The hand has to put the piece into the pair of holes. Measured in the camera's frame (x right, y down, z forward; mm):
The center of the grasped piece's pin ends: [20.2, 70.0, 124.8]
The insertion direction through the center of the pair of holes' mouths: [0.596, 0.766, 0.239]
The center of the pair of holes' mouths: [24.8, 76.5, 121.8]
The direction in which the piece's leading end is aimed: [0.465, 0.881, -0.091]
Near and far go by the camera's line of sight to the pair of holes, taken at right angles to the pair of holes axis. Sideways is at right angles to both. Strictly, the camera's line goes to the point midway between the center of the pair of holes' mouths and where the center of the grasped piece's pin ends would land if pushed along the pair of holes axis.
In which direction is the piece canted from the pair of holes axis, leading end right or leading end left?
left
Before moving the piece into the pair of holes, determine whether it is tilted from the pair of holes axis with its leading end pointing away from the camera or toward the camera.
toward
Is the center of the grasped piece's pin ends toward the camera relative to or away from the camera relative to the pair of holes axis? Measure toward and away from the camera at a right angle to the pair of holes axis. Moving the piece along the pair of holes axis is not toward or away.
away
